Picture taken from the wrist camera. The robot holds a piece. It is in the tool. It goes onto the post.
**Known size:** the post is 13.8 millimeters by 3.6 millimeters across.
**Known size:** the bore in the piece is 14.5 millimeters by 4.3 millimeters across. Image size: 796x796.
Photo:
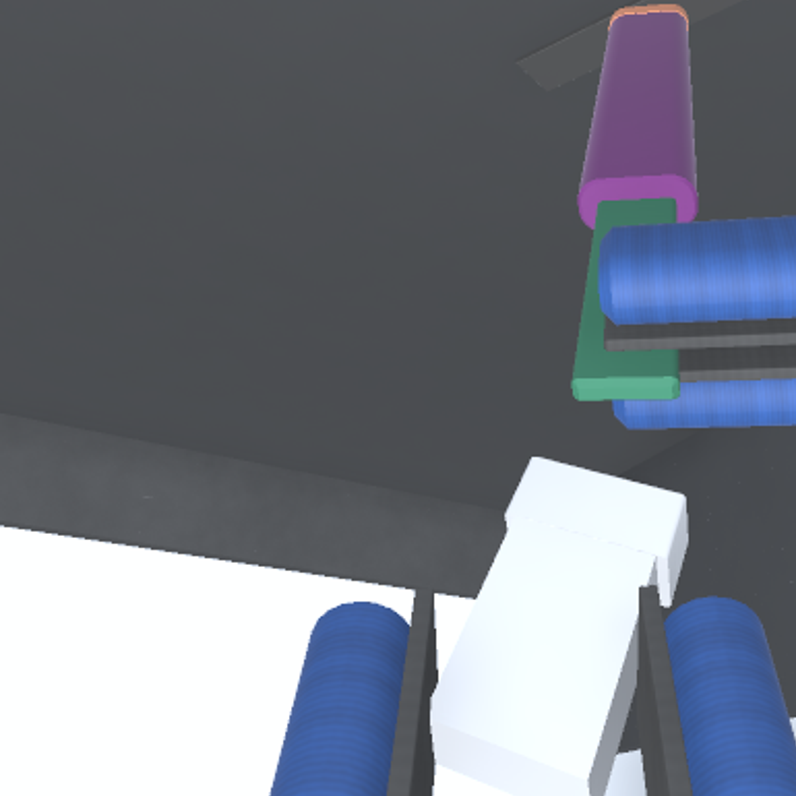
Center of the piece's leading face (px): (609, 497)
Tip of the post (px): (625, 393)
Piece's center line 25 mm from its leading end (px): (528, 715)
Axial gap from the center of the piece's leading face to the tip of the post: 14 mm
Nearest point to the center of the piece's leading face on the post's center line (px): (619, 473)
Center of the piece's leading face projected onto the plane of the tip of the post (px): (615, 415)
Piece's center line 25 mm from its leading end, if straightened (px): (593, 708)
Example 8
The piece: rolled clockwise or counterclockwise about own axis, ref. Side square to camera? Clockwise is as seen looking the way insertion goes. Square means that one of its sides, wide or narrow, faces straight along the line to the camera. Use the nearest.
Counterclockwise
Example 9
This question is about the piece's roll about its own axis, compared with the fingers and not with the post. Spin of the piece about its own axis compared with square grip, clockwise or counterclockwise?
Counterclockwise
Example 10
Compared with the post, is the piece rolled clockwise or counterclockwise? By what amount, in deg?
Clockwise, 3°
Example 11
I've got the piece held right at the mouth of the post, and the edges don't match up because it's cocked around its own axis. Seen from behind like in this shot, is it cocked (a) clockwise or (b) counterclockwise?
a
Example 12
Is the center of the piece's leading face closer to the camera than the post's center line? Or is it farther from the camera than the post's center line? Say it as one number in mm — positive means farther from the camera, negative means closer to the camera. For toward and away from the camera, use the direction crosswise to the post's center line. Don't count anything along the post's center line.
4
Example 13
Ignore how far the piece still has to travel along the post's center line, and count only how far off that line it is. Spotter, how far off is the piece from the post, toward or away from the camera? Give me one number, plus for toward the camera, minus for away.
-4 mm
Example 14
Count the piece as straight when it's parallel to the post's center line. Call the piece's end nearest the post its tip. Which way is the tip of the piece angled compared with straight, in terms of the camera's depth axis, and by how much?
Toward the camera, 9°
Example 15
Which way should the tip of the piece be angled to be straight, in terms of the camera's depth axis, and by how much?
Away from the camera, 9°
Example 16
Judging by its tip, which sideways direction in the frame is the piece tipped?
Right
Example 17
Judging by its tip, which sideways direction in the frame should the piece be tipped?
Left
